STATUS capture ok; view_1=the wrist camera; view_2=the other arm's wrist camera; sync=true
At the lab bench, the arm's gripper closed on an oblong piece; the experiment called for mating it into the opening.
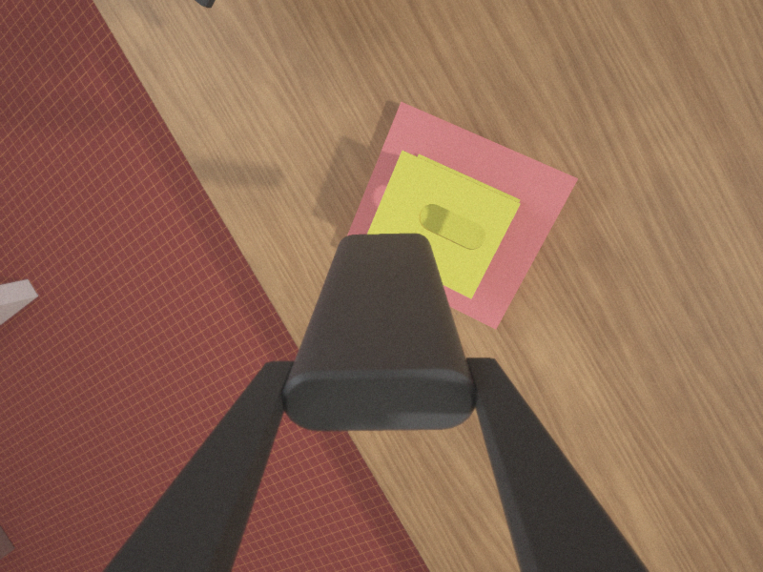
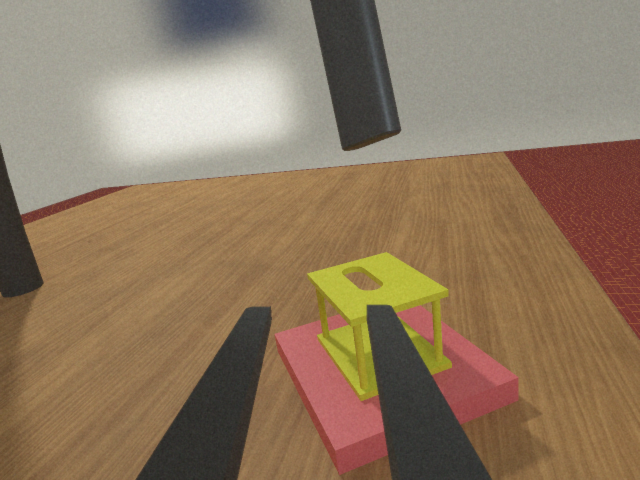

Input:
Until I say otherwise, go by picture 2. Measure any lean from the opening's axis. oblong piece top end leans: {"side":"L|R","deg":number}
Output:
{"side":"L","deg":6}
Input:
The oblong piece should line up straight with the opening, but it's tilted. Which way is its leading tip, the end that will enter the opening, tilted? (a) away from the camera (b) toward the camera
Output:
b
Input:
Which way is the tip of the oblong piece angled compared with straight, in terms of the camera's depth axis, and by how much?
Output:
Toward the camera, 15°
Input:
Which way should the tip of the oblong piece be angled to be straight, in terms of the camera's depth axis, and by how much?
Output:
Away from the camera, 15°
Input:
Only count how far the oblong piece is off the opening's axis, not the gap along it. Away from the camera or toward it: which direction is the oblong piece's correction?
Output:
Away from the camera.
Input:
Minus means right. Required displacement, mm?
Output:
14.4 mm
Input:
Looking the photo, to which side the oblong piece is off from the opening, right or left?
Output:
Right
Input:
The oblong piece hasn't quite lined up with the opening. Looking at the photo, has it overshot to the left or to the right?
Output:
It has overshot to the right.
